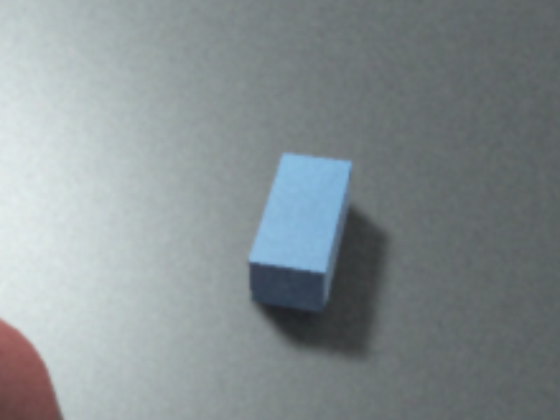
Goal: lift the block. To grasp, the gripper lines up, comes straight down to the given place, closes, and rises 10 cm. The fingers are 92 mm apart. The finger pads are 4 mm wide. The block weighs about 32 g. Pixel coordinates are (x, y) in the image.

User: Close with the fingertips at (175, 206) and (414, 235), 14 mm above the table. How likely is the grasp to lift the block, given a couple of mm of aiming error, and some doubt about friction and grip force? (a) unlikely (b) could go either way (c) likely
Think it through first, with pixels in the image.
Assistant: Way in: clear.
The fingers overlap it by 8 mm from their tips.
Width at the pads: 26 mm
Once gripped, the pads press on it head-on.
Weight: about 32 g
Center of mass: (302, 229), 1 mm horizontally from the middle of where it's gripped
The pads can hold that.
Answer: c
